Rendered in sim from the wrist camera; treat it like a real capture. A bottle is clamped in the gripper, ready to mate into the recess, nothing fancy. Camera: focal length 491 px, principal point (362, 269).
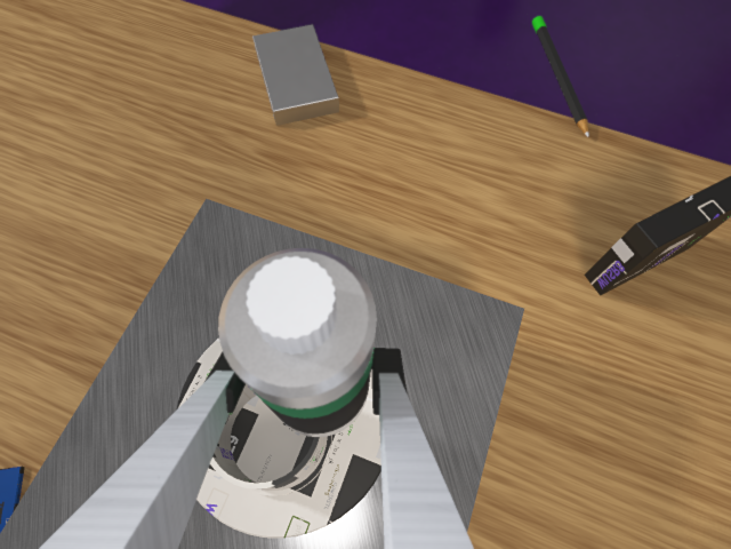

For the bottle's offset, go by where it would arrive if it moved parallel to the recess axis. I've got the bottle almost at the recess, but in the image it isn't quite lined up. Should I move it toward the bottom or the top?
bottom
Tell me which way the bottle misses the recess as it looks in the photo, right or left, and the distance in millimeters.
Right, 22 millimeters
